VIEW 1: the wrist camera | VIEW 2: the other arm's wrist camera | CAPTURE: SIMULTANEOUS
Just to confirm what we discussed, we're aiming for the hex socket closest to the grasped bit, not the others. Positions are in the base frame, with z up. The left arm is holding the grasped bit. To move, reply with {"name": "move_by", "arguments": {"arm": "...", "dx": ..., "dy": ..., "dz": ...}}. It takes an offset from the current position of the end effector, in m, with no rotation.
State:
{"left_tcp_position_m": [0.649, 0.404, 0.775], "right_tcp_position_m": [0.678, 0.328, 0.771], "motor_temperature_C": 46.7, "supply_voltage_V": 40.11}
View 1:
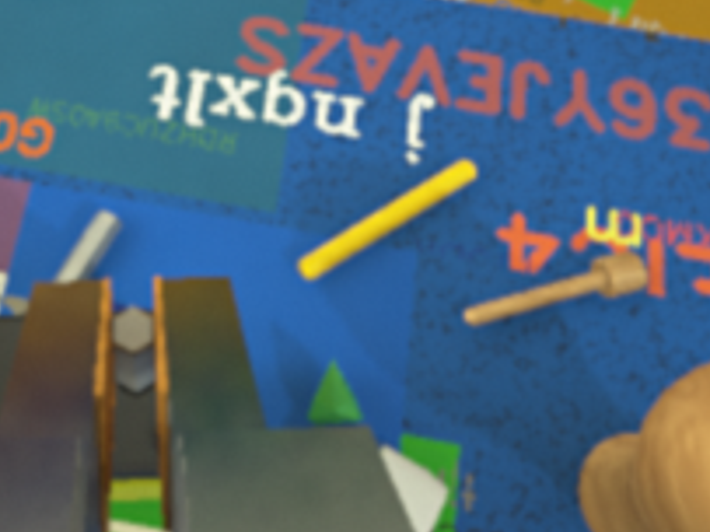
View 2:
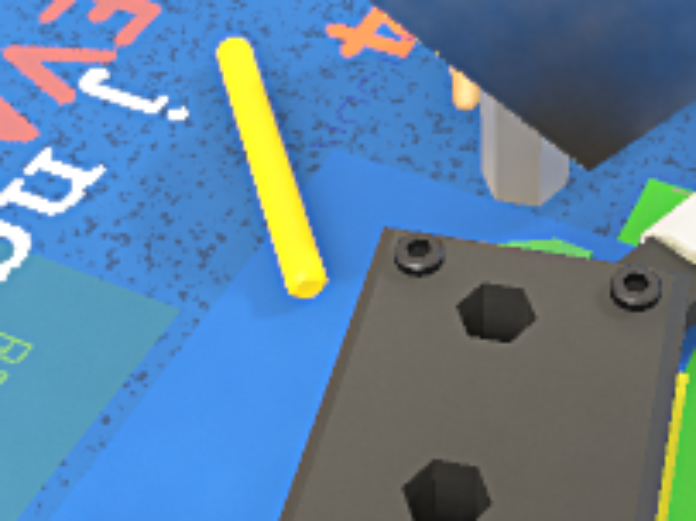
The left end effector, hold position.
{"name": "move_by", "arguments": {"arm": "left", "dx": 0.000, "dy": 0.000, "dz": 0.000}}

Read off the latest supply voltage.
40.11 V
